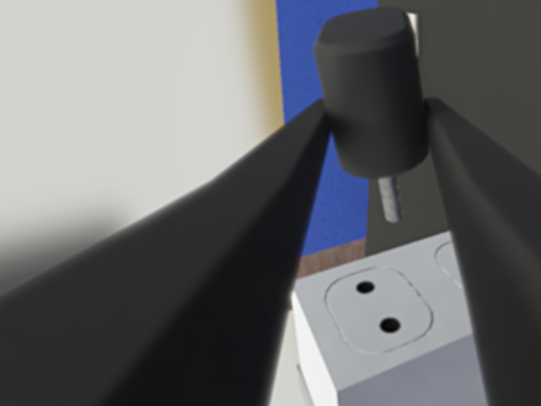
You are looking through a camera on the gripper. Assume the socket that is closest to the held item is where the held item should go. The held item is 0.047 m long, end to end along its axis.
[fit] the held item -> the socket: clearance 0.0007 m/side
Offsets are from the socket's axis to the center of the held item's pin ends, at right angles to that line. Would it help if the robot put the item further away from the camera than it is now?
Yes
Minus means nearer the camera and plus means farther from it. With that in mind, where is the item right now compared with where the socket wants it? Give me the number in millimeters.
-9.0 mm
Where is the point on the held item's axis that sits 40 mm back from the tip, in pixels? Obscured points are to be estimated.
(368, 54)
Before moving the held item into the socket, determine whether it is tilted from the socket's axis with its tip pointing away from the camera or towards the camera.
away
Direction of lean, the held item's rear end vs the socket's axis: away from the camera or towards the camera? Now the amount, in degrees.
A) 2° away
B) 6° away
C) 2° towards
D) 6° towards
D
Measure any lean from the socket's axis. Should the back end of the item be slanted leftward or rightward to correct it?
It should be slanted rightward.
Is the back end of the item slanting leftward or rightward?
It slants leftward.
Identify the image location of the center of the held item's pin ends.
(393, 195)
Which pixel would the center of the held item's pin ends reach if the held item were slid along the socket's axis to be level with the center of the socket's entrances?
(397, 325)
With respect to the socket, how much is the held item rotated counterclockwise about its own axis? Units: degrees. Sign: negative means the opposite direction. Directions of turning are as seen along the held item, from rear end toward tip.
-25
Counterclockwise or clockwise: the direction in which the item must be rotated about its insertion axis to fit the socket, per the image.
counterclockwise
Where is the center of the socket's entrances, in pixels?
(377, 305)
